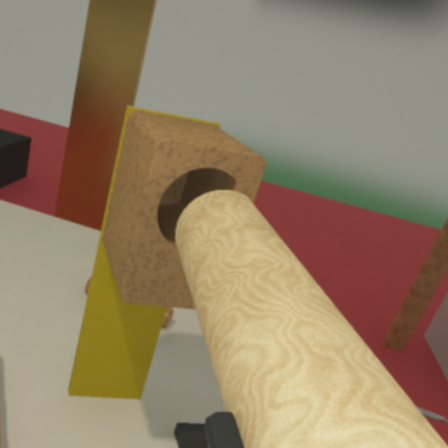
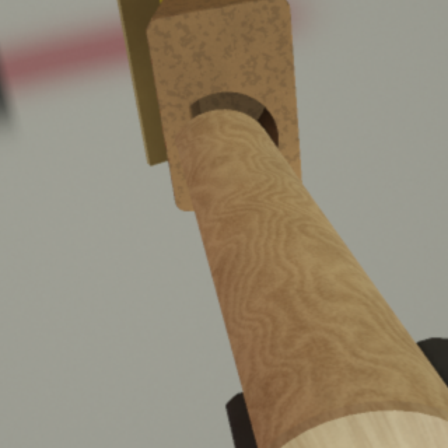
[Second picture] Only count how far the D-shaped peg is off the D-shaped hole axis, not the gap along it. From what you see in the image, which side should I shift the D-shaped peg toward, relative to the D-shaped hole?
The right
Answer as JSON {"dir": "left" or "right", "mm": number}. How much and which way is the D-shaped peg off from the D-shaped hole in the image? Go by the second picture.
{"dir": "left", "mm": 3}
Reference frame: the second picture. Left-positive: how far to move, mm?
-3 mm
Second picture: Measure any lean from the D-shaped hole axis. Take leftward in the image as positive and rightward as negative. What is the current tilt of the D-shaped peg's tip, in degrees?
9.0°
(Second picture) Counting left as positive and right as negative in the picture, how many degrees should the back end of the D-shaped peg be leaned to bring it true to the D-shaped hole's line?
9.0°
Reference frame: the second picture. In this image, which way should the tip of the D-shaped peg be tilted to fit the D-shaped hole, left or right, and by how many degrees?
Right, 9.0 degrees
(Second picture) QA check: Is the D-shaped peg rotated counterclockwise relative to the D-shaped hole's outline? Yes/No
Yes
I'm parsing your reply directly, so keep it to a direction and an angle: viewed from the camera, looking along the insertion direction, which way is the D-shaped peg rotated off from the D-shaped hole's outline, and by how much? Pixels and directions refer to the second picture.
counterclockwise 17.1°
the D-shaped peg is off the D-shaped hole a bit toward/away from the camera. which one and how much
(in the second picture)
toward, 1 mm
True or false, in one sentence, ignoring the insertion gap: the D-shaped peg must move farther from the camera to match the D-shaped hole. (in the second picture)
True, it must move farther from the camera.
